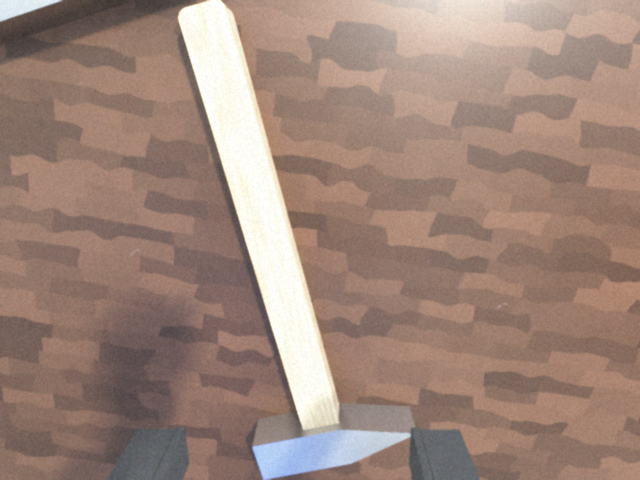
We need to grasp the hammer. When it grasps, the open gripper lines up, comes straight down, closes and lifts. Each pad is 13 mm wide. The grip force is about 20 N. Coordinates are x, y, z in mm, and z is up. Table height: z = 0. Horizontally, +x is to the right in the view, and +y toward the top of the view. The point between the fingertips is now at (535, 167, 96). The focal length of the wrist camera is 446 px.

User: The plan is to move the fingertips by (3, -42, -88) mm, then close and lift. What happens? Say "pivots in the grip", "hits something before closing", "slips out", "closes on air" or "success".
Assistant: success
